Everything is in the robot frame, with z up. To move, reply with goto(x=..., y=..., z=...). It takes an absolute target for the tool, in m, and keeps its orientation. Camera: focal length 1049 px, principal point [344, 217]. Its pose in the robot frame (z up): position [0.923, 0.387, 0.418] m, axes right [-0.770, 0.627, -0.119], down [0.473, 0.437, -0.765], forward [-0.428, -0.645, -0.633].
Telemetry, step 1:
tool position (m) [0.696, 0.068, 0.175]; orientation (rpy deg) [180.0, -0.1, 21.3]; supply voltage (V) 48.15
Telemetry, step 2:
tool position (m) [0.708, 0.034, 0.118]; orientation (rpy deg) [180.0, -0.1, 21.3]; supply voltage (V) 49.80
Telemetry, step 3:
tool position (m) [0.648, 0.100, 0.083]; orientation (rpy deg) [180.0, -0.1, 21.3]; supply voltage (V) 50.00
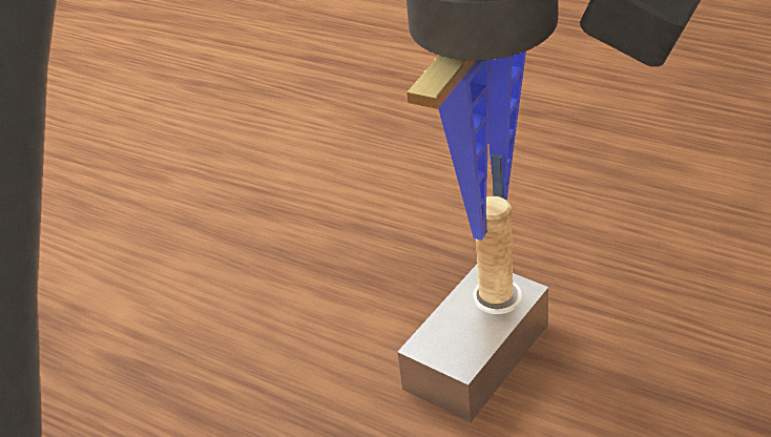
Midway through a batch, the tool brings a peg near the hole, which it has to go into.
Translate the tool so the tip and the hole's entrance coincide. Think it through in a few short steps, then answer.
Now at [0.648, 0.100, 0.083]
Move by [-0.002, -0.001, -0.002]
x: 0.648 - 0.002 = 0.646
y: 0.100 - 0.001 = 0.099
z: 0.083 - 0.002 = 0.081
=> goto(x=0.646, y=0.099, z=0.081)

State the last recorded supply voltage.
50.00 V

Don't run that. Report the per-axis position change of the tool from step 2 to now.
[-0.060, 0.066, -0.035]
